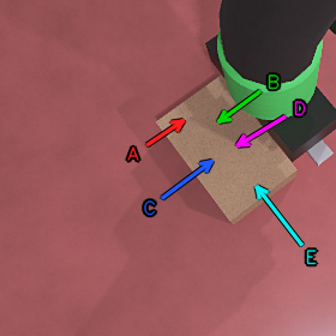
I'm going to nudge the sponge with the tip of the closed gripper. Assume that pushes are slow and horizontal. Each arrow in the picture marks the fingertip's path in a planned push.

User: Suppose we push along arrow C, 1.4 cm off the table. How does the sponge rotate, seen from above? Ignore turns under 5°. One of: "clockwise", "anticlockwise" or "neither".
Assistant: neither

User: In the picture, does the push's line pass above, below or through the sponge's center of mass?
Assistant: Through it

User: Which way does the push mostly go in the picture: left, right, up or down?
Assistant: right

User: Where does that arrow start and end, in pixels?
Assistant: From (162, 197) to (211, 161)
